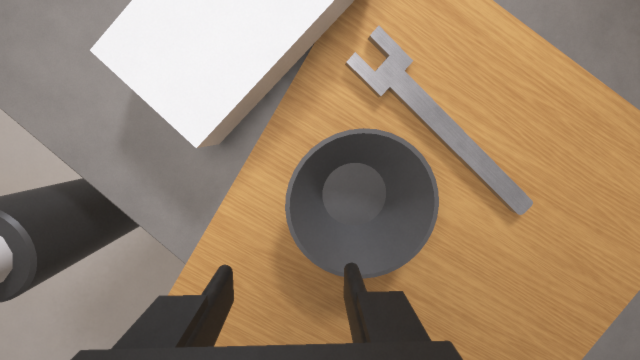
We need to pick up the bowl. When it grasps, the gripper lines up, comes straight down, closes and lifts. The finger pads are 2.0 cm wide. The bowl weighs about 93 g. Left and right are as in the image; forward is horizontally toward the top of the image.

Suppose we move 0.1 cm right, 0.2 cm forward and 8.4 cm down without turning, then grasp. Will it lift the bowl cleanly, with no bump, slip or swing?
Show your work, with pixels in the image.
Open fingertips: [263, 222] and [331, 221]
Their height above the table: 5.1 cm
Way in: clear.
Between the pads: nothing. They close 0.4 cm short of it.
Answer: No.

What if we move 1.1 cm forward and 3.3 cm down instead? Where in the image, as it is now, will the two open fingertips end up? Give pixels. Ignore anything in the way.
[248, 236] and [337, 235]

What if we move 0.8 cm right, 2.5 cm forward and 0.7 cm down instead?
[251, 227] and [358, 226]
